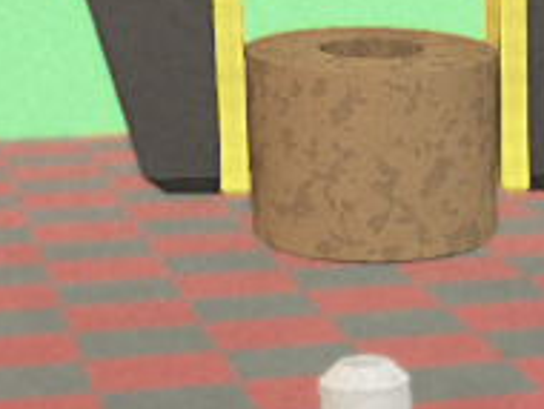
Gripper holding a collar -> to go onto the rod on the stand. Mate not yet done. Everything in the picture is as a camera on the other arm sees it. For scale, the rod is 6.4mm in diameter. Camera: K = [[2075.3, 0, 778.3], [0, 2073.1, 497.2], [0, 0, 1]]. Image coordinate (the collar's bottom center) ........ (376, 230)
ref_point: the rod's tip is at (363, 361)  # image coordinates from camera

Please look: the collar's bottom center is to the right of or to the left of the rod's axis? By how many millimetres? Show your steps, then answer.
Bottom at (376, 230), rod at (363, 361)
Gap along the axis ≈ 9.3 mm
Pushed straight on, it lands at (382, 358)
Its miss has a component of 18.4 px to the right
Scale that way ≈ 14.1 px/mm
Offset = 18.4 / 14.1 = 1.3 mm
=> 1.3 mm right

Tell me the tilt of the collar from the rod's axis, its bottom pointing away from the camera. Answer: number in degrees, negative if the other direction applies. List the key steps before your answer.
Bottom at (376, 230)
10 mm back along its center line: (372, 90)
If it were straight, that would be at (370, 88)
The difference has a component of 1.6 px nearer to the camera
At about 1.66 px/mm, that's 1.6 / 1.66 = 1.0 mm
Its rear end leans asin(1.0 / 10) = 6° that way, so its bottom points further from the camera
=> 6

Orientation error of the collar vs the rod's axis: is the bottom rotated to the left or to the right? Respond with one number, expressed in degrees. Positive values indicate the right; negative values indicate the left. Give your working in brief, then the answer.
Bottom at (376, 230)
10 mm back along its center line: (372, 90)
If it were straight, that would be at (370, 88)
The difference has a component of 2.1 px to the right
At about 14.67 px/mm, that's 2.1 / 14.67 = 0.1 mm
Its rear end leans asin(0.1 / 10) = 1° that way, so its bottom points to the left
=> -1
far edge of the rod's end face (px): (363, 355)
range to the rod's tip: 15.3 cm
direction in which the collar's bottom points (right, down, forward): [-0.05, 0.92, 0.39]
